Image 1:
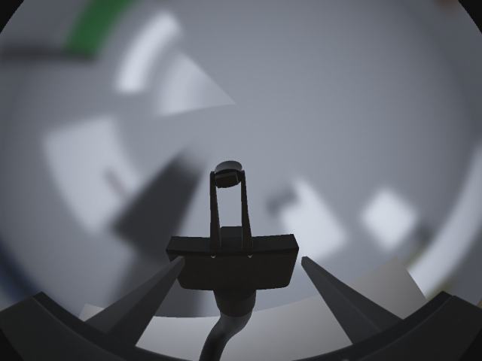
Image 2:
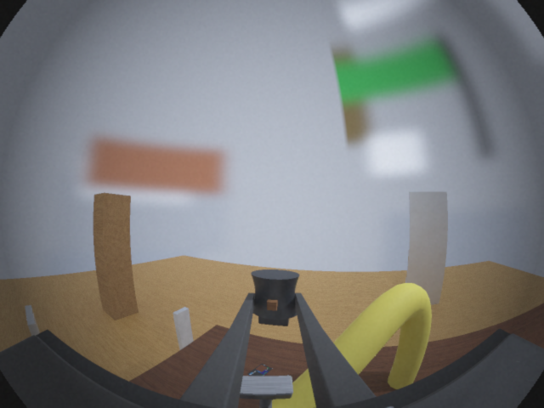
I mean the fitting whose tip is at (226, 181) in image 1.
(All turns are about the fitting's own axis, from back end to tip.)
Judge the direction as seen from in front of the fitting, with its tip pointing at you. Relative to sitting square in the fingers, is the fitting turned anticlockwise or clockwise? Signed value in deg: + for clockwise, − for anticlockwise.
-10
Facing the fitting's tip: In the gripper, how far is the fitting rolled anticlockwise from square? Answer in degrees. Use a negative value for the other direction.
10
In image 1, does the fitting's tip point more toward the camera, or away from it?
toward
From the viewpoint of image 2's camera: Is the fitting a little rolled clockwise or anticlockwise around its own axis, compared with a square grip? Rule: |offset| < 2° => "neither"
clockwise
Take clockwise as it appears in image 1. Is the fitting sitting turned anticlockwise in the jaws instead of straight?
yes
